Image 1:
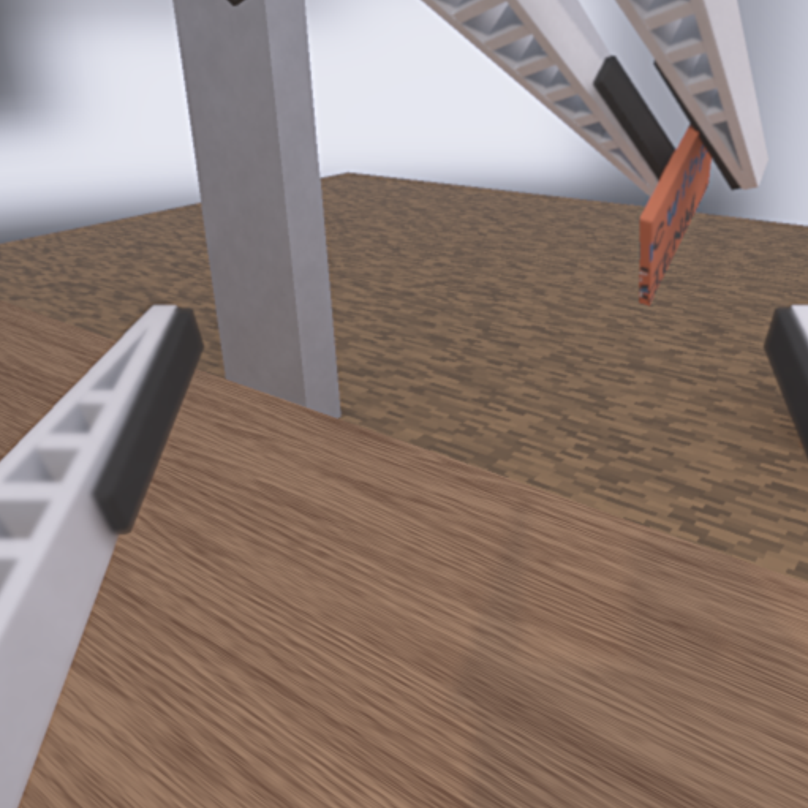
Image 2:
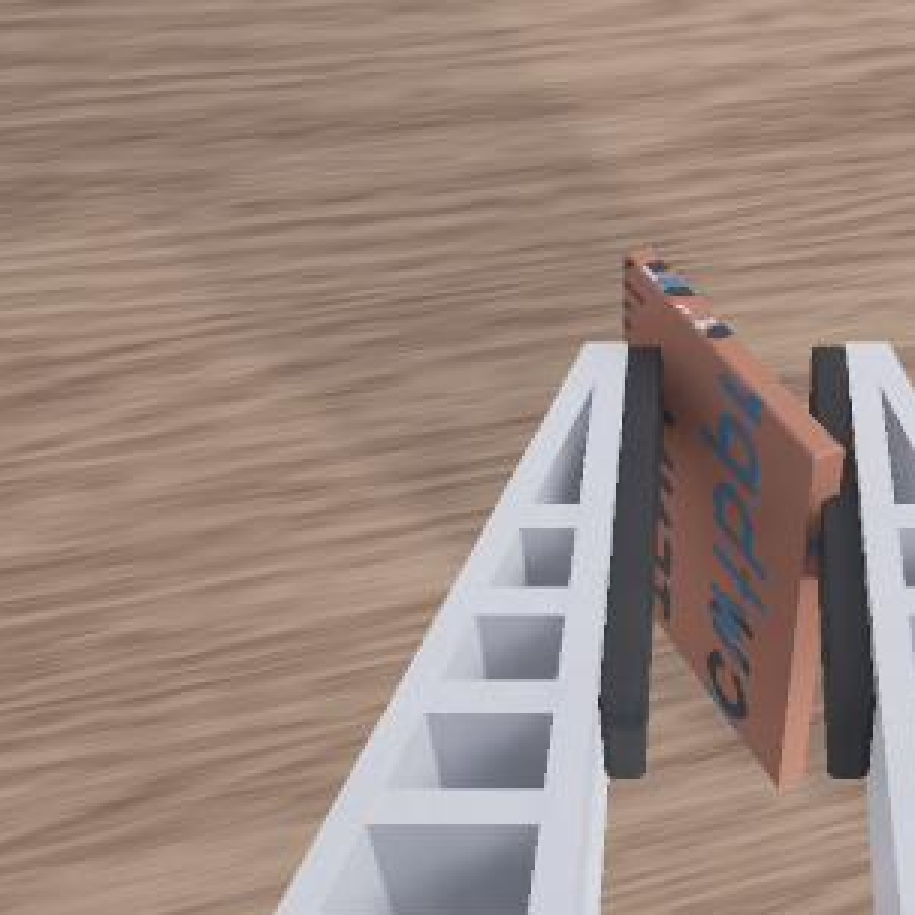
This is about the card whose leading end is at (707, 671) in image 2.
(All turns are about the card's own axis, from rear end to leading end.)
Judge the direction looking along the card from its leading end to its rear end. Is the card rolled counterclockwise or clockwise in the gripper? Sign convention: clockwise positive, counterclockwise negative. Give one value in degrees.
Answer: 30.9

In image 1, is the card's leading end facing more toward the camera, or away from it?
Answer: toward
